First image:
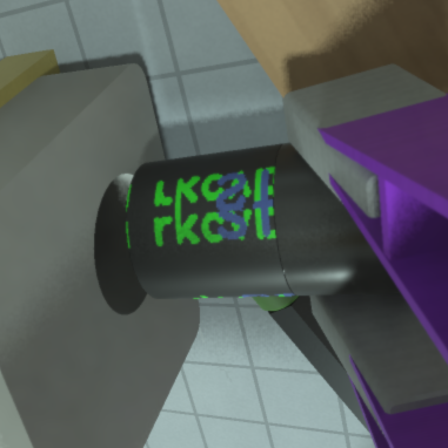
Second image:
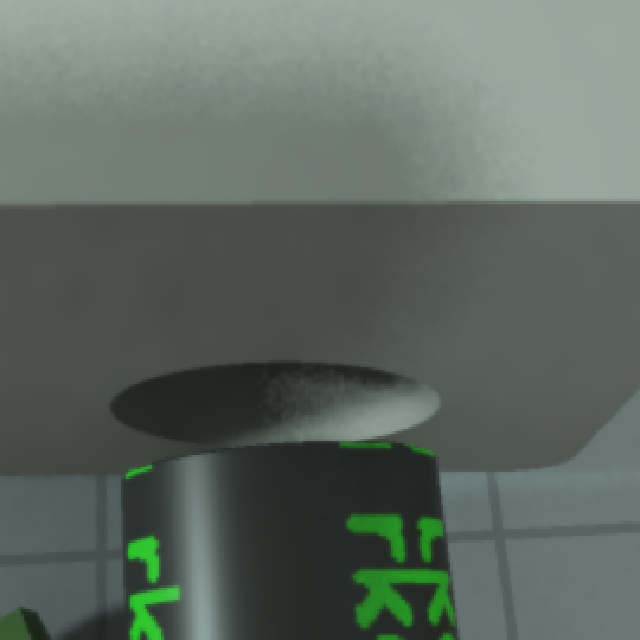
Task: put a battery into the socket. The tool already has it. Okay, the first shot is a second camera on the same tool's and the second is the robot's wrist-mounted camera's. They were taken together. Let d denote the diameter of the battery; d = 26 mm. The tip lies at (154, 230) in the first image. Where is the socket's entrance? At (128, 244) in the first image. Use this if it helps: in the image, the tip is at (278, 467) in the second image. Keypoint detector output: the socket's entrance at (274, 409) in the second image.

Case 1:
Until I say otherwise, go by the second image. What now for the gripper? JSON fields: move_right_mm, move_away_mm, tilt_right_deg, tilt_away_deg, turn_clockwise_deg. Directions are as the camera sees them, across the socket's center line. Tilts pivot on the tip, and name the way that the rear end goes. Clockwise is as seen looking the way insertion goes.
{"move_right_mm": -0.2, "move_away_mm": -4.3, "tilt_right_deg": -3, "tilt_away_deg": -4, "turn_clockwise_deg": 0}
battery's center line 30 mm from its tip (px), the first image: (321, 216)
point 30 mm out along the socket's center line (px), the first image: (293, 247)
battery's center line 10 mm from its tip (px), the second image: (288, 596)
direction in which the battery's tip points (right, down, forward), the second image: [-0.07, -0.90, 0.42]
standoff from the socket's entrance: 3.7 mm
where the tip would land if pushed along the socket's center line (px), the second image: (277, 422)
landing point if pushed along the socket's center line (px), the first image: (136, 230)
